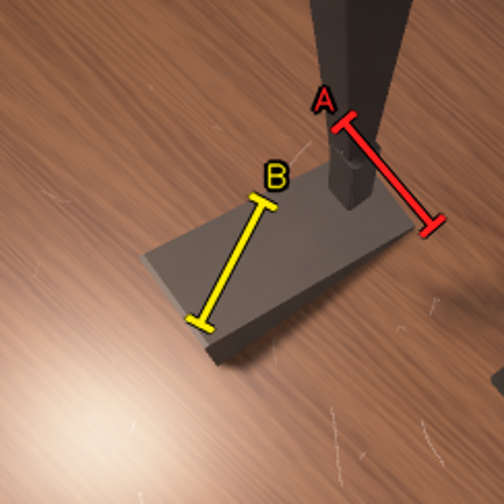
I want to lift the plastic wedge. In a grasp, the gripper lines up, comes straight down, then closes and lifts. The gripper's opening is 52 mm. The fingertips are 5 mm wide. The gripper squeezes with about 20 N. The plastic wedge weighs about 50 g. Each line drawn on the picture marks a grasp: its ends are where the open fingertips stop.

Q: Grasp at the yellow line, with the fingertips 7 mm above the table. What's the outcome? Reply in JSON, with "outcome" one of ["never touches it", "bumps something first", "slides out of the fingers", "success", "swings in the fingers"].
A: {"outcome": "bumps something first"}
